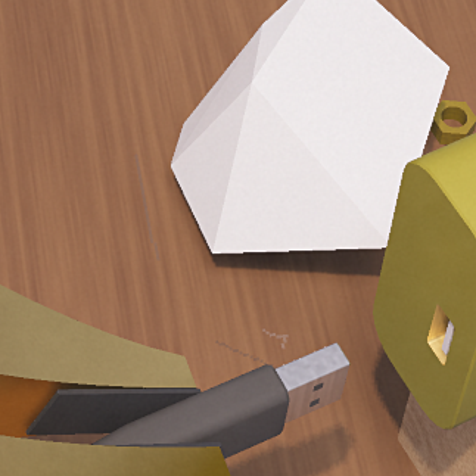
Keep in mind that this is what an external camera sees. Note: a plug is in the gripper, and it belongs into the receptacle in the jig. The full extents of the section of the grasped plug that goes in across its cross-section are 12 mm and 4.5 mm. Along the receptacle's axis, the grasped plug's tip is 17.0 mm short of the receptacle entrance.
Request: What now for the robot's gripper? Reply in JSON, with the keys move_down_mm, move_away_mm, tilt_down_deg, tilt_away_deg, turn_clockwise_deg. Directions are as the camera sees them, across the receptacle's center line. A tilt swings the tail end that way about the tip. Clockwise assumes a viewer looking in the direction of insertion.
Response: {"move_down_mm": 1.6, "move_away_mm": -5.0, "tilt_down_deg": 1, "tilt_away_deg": 1, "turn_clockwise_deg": 0}

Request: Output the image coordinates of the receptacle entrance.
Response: (440, 334)

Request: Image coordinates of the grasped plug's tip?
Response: (339, 370)

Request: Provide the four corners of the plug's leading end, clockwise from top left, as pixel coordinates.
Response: (337, 341), (351, 363), (341, 399), (328, 377)

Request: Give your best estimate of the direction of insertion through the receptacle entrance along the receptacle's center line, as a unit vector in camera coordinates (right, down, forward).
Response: [0.89, -0.34, 0.30]

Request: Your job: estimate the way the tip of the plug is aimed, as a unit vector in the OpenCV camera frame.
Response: [0.89, -0.32, 0.32]

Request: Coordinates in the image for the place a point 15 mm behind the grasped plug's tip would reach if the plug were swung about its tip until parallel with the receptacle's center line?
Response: (260, 407)

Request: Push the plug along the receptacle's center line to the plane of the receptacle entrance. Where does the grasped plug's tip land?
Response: (426, 330)

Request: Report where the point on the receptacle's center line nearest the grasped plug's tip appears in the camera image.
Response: (352, 375)
